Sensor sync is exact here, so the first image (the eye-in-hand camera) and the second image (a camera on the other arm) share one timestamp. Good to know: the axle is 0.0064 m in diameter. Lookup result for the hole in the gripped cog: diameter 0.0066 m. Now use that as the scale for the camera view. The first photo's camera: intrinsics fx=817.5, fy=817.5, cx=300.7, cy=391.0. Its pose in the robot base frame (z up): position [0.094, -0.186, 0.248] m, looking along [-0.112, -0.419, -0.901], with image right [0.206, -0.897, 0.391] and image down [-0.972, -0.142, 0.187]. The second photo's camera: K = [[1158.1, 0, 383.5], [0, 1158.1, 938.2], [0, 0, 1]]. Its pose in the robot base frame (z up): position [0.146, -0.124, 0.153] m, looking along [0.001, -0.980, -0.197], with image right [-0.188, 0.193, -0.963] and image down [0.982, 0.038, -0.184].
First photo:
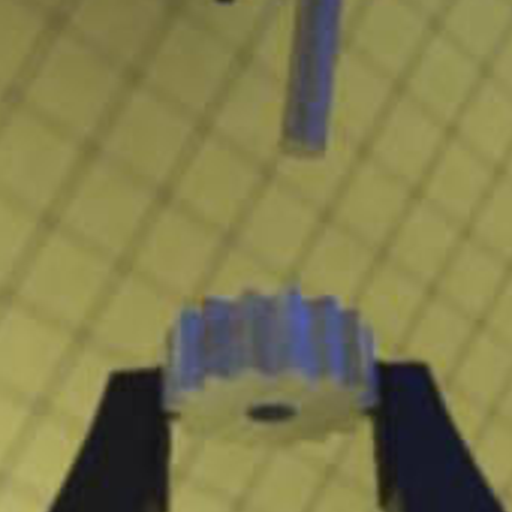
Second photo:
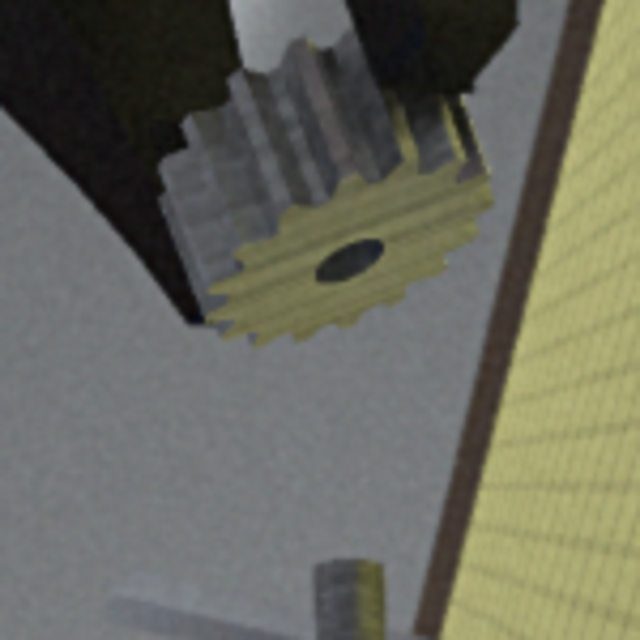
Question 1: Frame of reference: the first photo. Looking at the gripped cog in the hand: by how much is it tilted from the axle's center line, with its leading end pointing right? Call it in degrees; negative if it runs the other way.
-8
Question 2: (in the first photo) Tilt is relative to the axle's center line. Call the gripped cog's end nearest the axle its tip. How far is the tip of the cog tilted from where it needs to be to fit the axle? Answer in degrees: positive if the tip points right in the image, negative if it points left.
-8°
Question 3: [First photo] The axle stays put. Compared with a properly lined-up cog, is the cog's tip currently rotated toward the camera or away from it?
The tip is rotated 19° away from the camera.
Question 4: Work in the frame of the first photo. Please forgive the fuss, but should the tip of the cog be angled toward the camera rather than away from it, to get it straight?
Yes
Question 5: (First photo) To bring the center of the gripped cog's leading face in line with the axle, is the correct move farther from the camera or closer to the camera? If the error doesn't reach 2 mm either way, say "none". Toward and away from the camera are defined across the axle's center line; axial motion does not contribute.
none
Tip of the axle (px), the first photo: (302, 150)
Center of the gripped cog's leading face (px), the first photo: (269, 340)
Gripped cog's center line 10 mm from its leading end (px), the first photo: (271, 409)
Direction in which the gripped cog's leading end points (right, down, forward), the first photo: [-0.04, -0.92, 0.40]
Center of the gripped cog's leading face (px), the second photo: (349, 262)
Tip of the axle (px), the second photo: (349, 568)
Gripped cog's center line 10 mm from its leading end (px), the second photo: (306, 148)
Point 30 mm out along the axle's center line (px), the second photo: (340, 227)
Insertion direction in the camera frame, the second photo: [0.02, 1.00, 0.04]
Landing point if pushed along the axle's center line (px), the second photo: (356, 565)
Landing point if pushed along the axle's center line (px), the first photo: (292, 149)
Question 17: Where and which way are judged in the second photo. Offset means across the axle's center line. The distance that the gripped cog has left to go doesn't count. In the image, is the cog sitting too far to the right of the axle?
Yes
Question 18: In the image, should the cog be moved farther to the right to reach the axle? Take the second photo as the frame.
No
